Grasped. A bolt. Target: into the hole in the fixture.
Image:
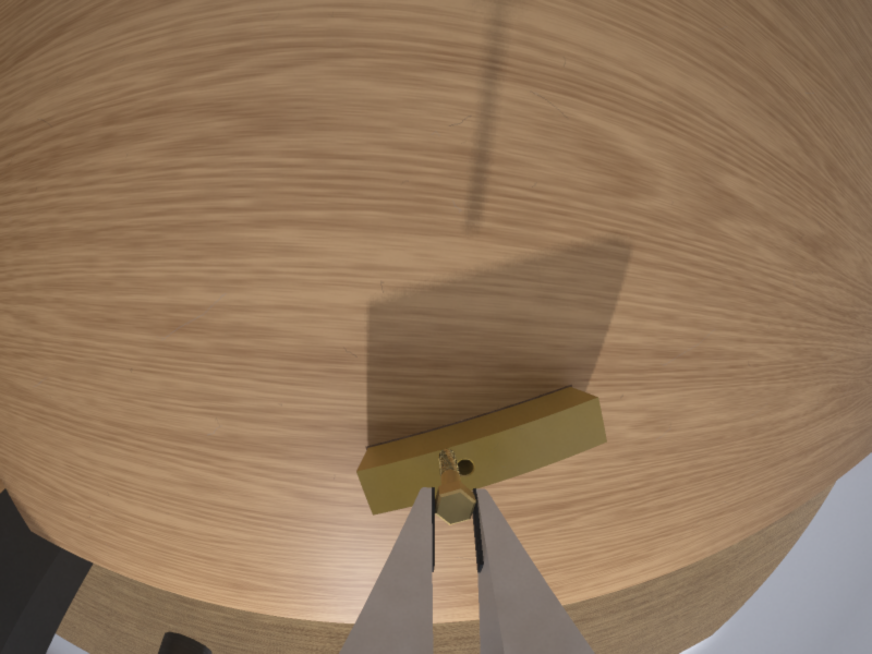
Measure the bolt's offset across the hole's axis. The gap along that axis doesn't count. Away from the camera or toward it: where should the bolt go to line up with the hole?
Away from it

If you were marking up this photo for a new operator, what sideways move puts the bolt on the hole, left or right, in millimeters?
Right, 5 mm
